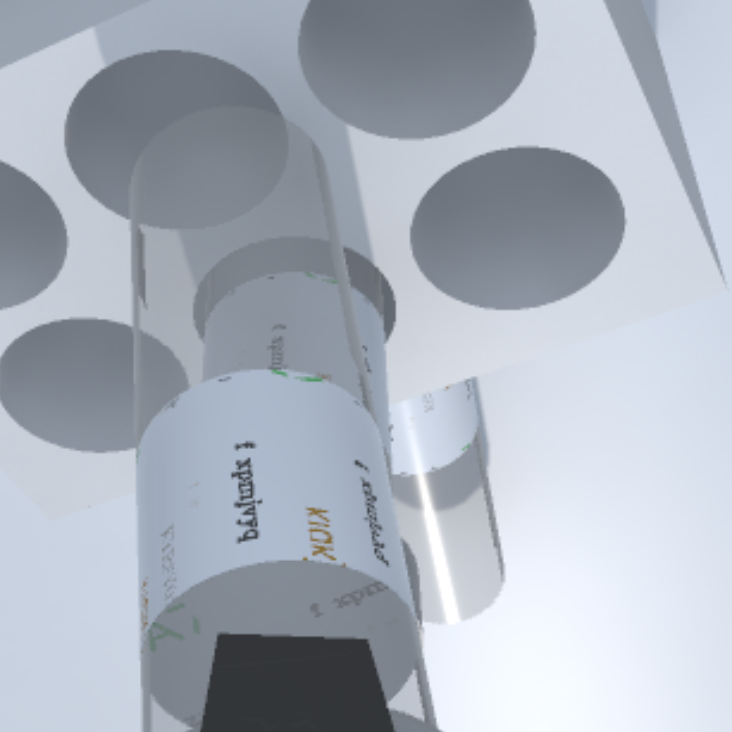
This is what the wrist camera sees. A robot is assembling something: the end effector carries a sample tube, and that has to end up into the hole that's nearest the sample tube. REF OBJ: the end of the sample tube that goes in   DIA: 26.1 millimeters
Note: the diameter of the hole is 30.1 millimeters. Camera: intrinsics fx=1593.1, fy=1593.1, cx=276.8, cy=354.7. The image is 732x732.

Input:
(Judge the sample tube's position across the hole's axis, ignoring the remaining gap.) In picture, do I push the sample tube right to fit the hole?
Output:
No

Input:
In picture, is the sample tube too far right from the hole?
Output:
Yes

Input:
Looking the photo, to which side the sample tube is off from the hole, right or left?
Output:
Right

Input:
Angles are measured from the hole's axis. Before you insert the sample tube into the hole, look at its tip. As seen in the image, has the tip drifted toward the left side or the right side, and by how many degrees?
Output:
The left side, 4.8 degrees

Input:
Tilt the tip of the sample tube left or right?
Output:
Right

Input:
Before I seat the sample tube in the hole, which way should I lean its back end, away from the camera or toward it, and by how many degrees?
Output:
Away from the camera, by 5.6 degrees.

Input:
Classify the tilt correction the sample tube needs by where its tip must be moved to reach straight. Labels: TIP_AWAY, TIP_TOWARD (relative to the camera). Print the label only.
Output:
TIP_TOWARD

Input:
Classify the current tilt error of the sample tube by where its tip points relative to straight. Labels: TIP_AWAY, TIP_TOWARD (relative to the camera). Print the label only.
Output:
TIP_AWAY
